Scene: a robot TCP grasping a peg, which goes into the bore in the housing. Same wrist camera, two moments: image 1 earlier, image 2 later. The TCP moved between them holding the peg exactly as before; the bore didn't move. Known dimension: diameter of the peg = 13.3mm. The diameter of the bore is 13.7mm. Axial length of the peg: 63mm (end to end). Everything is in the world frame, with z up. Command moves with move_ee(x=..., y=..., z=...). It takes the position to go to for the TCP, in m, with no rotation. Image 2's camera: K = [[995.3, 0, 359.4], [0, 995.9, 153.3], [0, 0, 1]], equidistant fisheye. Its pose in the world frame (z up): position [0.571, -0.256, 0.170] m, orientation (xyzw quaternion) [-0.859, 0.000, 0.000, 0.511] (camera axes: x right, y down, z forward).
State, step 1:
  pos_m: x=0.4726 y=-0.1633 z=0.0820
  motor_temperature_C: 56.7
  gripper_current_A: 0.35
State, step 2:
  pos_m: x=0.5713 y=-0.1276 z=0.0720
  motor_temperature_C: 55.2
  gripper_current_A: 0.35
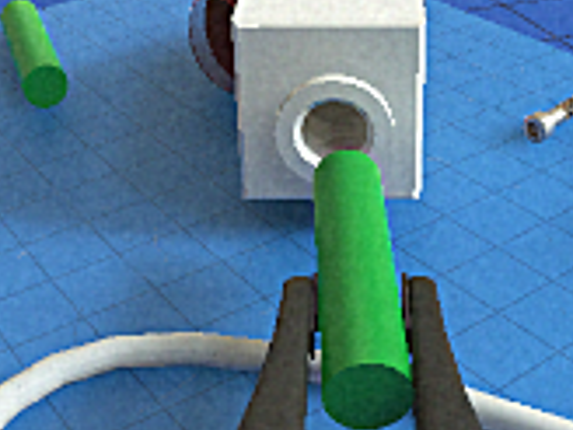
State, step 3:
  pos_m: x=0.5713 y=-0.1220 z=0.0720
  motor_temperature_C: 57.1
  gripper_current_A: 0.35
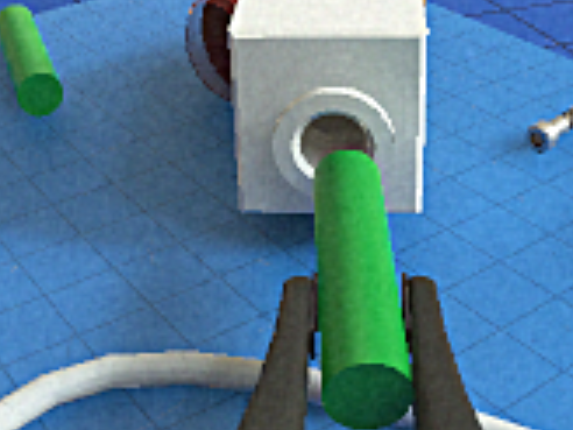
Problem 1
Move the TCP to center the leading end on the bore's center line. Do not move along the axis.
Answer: move_ee(x=0.5687, y=-0.1220, z=0.0769)

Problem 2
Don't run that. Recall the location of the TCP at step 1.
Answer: x=0.4726 y=-0.1633 z=0.0820

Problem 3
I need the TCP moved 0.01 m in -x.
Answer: move_ee(x=0.5613, y=-0.1220, z=0.0720)
